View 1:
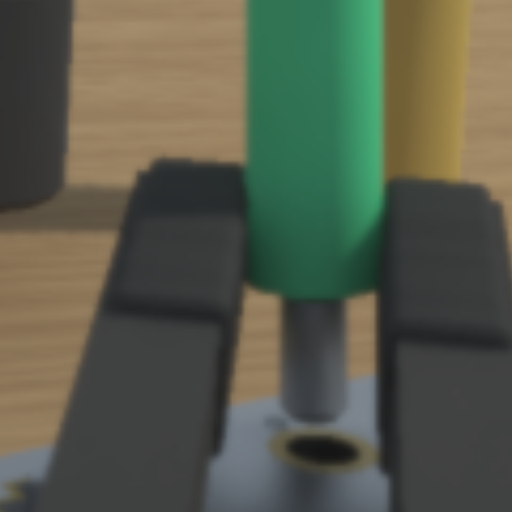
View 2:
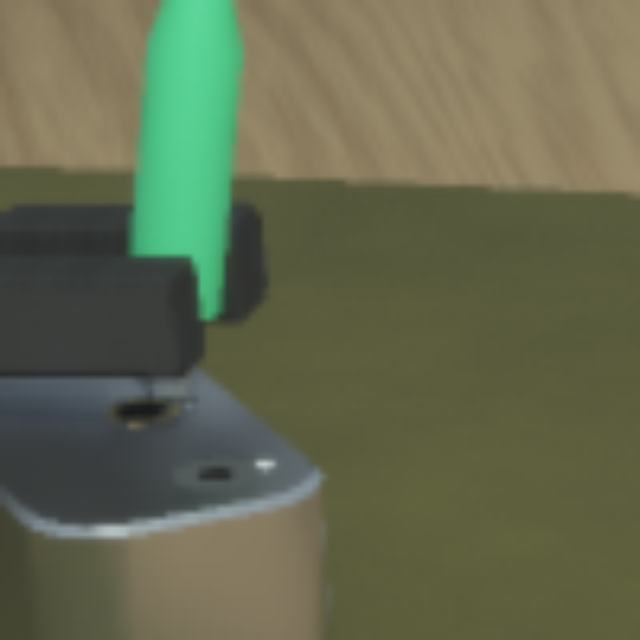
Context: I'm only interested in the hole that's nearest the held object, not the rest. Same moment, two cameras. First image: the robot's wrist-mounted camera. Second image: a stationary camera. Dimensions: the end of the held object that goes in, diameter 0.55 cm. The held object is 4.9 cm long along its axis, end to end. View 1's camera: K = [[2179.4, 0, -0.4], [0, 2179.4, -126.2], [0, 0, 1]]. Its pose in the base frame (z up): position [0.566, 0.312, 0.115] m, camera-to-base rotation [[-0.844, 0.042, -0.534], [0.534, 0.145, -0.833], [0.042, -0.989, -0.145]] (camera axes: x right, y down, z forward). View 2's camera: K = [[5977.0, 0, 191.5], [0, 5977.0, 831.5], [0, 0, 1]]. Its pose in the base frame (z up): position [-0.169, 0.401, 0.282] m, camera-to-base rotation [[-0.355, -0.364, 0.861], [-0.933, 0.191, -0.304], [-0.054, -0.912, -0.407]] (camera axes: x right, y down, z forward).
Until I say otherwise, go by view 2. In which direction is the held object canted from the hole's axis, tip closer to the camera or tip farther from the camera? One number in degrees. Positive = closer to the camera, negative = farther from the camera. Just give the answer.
1

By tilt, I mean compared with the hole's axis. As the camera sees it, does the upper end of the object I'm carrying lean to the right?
Yes

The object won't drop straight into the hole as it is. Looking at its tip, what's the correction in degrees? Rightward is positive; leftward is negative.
+8°
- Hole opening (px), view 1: [322, 450]
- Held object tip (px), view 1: [313, 417]
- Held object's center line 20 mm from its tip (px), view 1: [313, 176]
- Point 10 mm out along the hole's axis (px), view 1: [330, 332]
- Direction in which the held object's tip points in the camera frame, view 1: [0.00, 1.00, 0.02]
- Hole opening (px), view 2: [142, 410]
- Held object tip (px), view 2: [165, 396]
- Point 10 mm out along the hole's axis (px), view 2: [137, 329]
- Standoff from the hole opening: 2 mm
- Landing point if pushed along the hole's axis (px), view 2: [166, 409]
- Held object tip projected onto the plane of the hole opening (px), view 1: [312, 436]
